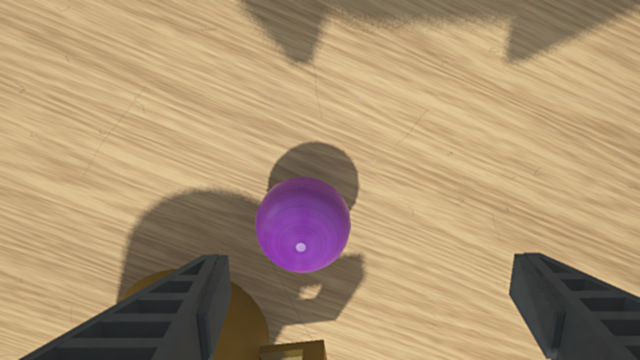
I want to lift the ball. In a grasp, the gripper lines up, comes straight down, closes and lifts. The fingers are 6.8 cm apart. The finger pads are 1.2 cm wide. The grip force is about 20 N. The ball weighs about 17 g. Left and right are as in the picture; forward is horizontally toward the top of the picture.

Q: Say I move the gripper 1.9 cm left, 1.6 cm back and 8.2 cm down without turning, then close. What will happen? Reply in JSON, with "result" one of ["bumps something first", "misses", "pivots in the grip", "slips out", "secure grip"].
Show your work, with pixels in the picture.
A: Open fingertips: (222, 200) and (390, 199)
Their height above the table: 1.1 cm
Way in: clear.
The fingers overlap it by 2.6 cm from their tips.
Width at the pads: 3.6 cm
Once gripped, the pads press on it about 10° from head-on.
Weight: about 17 g
Center of mass: (303, 224), 0.7 cm horizontally from the middle of where it's gripped
The pads can hold that.
Answer: {"result": "secure grip"}

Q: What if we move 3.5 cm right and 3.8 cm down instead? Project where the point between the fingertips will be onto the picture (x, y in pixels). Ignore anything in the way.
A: (471, 210)
